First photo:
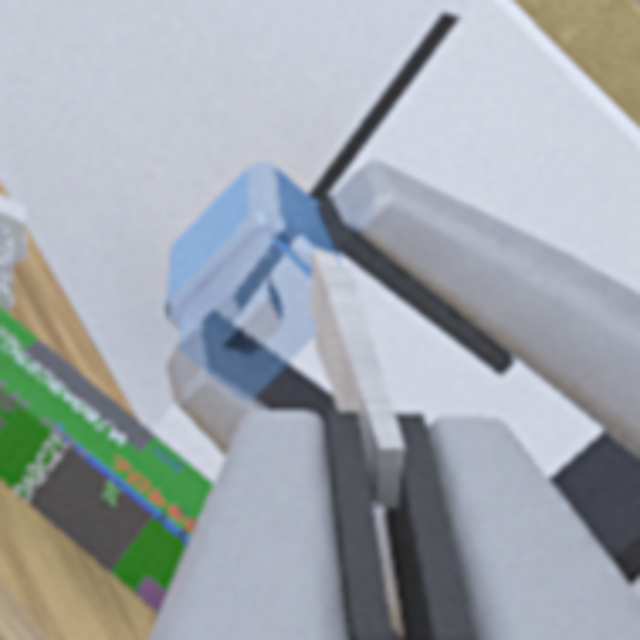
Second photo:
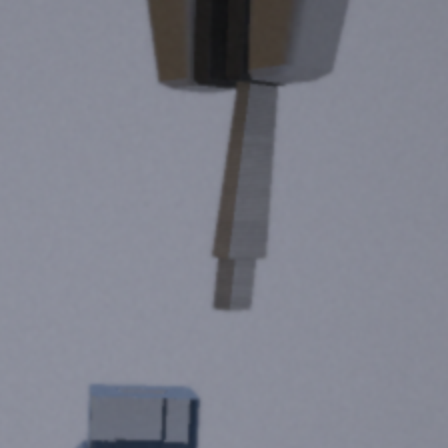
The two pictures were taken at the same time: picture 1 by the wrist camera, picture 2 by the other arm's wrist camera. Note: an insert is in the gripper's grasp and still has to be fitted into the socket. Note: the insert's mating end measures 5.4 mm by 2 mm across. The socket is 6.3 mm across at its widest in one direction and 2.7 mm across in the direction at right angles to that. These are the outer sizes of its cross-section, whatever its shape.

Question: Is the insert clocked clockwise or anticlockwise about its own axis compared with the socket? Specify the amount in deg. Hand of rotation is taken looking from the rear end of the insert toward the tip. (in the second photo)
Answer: 41° anticlockwise
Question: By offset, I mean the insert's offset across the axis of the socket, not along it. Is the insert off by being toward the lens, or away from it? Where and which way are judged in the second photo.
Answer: Away from the lens, 4 mm.
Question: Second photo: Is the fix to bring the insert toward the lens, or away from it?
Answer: Toward the lens, 4 mm.
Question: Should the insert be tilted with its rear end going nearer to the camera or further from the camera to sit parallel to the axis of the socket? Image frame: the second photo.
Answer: further
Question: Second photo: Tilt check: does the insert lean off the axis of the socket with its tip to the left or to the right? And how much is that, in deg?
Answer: 3° left
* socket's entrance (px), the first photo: [256, 331]
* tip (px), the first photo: [322, 276]
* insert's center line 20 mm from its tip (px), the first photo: [359, 386]
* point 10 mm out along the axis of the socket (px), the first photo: [258, 380]
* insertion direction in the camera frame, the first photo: [0.02, -0.35, 0.94]
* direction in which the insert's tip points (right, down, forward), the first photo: [-0.05, -0.36, 0.93]
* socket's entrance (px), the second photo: [142, 391]
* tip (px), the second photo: [233, 309]
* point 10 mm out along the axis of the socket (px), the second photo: [146, 307]
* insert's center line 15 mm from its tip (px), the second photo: [247, 181]
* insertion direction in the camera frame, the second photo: [-0.02, 0.99, 0.15]
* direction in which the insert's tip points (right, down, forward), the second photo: [-0.06, 0.97, 0.21]
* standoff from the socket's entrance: 10 mm
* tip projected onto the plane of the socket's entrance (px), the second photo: [229, 389]
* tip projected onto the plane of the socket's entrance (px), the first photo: [316, 234]
